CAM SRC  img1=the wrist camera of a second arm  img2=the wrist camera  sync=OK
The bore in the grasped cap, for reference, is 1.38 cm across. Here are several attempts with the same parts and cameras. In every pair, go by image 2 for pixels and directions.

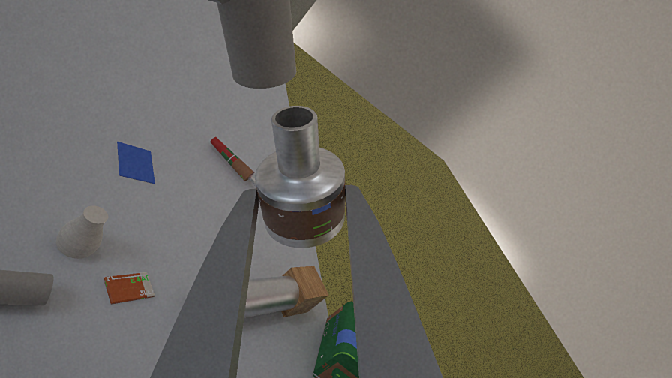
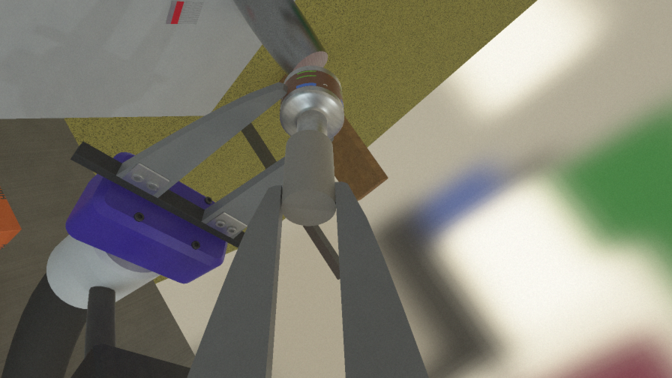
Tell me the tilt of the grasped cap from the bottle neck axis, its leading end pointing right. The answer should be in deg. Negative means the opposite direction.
0.0

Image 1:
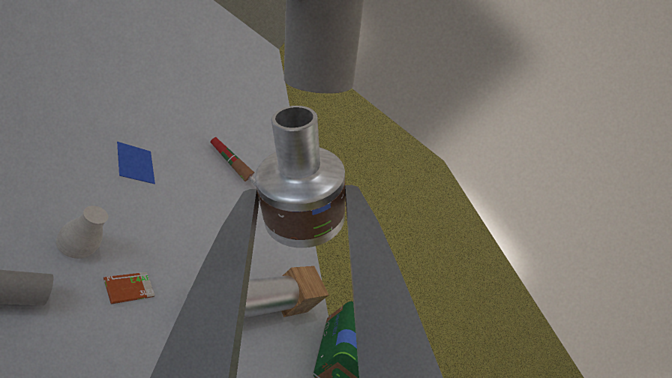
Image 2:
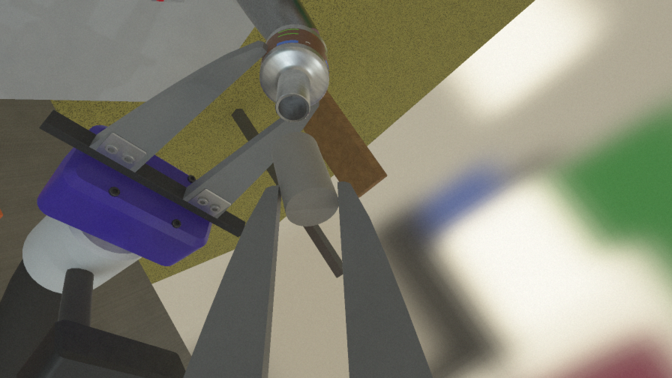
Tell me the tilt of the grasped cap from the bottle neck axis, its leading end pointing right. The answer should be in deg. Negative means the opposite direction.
-12.6
